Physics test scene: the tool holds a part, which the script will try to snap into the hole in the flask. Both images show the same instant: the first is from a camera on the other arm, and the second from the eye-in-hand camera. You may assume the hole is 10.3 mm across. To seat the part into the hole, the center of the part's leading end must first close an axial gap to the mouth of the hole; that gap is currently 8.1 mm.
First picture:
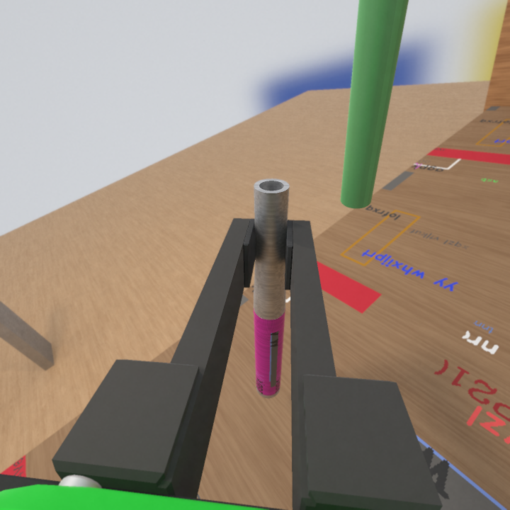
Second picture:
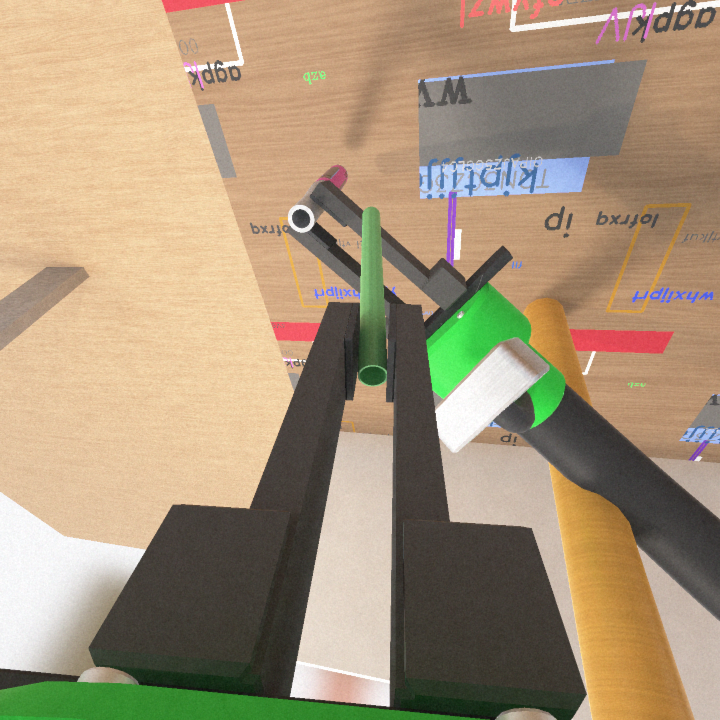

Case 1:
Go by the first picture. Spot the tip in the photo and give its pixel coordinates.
(355, 199)
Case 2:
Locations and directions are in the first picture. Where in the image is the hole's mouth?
(271, 185)
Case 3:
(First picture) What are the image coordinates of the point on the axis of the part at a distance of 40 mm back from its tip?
(377, 43)
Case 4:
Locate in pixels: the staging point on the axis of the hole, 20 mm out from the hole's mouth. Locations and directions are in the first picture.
(272, 134)
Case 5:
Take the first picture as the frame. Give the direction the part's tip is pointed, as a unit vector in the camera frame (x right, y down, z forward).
[0.13, 0.69, 0.71]
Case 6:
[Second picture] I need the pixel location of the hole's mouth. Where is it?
(301, 218)
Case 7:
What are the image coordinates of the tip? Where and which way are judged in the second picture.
(371, 215)
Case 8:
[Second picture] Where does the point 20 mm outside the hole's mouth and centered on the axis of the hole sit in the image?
(293, 228)
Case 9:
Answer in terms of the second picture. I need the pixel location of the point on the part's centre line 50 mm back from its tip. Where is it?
(371, 263)
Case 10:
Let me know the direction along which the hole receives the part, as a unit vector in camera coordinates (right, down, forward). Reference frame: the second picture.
[0.08, -0.53, 0.84]
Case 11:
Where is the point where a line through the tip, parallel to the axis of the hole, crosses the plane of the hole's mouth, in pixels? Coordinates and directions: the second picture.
(372, 211)
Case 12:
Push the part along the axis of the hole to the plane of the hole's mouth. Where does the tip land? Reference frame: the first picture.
(350, 222)
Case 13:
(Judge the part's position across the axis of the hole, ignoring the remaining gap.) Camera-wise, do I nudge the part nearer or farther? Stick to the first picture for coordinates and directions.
farther
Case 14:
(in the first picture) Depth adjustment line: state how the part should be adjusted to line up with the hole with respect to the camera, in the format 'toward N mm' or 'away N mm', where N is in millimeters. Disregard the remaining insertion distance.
away 25 mm
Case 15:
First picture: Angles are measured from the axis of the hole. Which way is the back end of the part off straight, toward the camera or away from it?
Toward the camera, by 10°.
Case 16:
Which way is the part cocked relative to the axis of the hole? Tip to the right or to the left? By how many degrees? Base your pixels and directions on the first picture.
Right, 5°
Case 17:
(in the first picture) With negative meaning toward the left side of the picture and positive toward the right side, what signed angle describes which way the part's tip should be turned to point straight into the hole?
-5°
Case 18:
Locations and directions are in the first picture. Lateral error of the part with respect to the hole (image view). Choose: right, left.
Right
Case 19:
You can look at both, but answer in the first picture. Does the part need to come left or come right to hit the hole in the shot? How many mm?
Left, 30 mm
